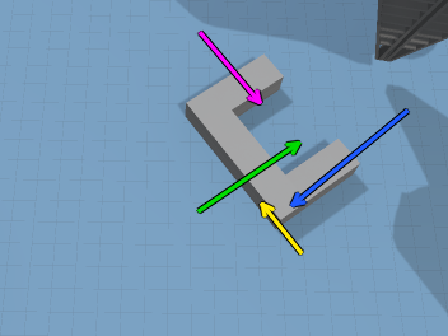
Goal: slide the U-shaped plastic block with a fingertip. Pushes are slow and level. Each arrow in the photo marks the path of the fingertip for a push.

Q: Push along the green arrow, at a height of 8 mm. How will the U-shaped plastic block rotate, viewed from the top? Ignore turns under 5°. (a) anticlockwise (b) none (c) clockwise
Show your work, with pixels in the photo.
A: The push goes from (199, 210) to (298, 143).
In the photo, it goes mostly right.
The center of mass is at (261, 144).
The push's line passes below the center of mass.
Pushing right, below the center of mass, turns it counterclockwise.
Answer: a
